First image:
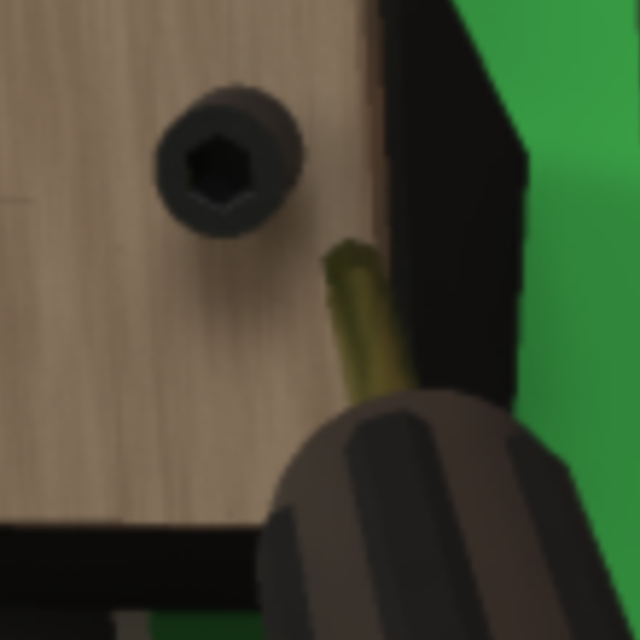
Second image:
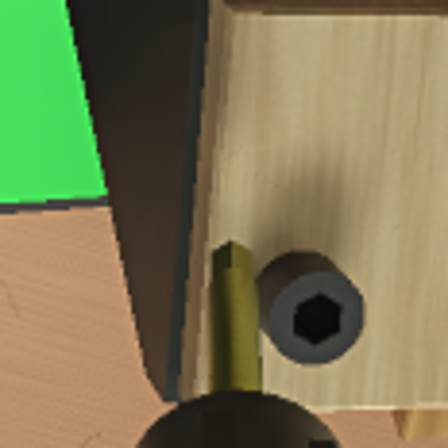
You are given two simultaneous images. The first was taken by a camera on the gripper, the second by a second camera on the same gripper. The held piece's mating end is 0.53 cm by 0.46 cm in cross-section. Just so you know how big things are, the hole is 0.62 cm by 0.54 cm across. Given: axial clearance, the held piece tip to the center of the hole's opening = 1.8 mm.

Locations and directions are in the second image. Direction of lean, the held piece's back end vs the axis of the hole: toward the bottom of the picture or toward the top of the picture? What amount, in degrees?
2 degrees up
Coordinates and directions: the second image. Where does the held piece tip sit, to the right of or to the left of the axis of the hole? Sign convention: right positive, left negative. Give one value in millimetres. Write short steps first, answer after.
Tip at (231, 262), hole at (317, 319)
Gap along the axis ≈ 1.8 mm
Pushed straight in, it lands at (227, 256)
Its miss has a component of 91.6 px left
Scale that way ≈ 8.79 px/mm
Offset = 91.6 / 8.79 = 10.4 mm
Final answer: -10.4
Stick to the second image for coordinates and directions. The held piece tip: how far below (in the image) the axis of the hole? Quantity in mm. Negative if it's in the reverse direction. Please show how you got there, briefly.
Tip at (231, 262), hole at (317, 319)
Gap along the axis ≈ 1.8 mm
Pushed straight in, it lands at (227, 256)
Its miss has a component of 71.0 px toward the top of the picture
Scale that way ≈ 8.45 px/mm
Offset = 71.0 / 8.45 = 8.4 mm
Final answer: -8.4
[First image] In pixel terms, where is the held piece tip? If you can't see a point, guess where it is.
(351, 267)
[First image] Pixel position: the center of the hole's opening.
(219, 172)
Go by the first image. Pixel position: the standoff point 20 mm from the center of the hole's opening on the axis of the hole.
(160, 233)
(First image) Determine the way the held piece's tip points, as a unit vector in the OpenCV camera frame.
[0.00, -0.38, 0.93]
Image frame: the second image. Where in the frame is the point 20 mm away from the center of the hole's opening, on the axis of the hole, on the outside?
(374, 386)
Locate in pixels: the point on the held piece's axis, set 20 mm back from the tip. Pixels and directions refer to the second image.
(233, 323)
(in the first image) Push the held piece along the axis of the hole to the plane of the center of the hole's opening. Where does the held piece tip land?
(355, 261)
